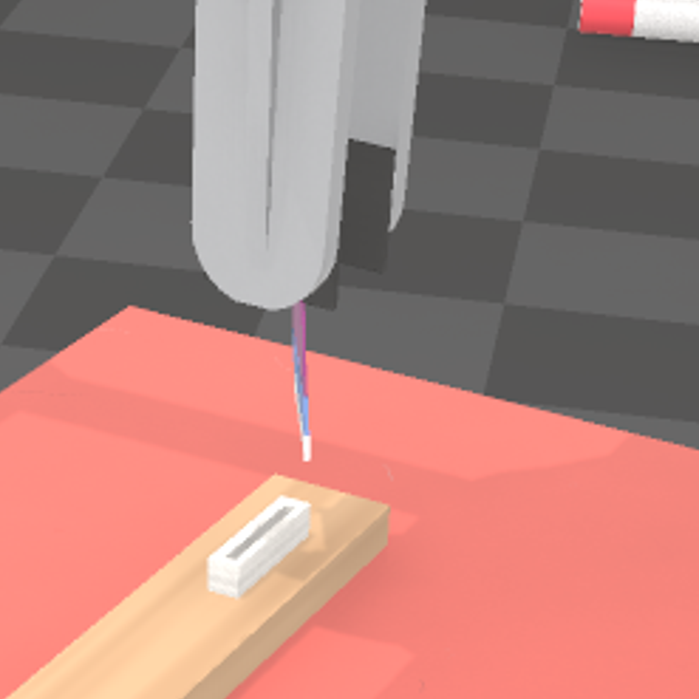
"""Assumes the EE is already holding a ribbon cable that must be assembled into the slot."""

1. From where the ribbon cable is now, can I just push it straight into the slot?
No. Tilt the ribbon cable's top 4 deg right and 8 deg to the far side, pivoting on its tip. Roll it 31 deg clockwise, as seen from its top. Move the ribbon cable 4.9 mm left and 6.1 mm to the near side. Then slide it straight in.
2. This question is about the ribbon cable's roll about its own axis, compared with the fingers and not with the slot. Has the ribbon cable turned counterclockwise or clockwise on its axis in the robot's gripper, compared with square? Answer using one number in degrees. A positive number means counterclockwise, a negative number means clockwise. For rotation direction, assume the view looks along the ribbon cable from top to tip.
31
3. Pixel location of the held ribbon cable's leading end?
(302, 424)
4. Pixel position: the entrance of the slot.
(260, 530)
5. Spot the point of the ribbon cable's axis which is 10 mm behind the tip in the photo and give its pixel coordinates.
(300, 362)
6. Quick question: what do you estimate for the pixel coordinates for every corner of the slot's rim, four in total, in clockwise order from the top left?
(223, 555), (286, 502), (296, 505), (234, 558)
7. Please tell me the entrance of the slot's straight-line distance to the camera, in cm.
38.8 cm
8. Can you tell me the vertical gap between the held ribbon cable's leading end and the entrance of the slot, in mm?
13.5
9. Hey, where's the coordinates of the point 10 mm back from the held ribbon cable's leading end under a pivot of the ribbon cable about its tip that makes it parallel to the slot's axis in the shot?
(305, 357)
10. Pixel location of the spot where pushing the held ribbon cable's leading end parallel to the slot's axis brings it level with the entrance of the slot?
(297, 511)
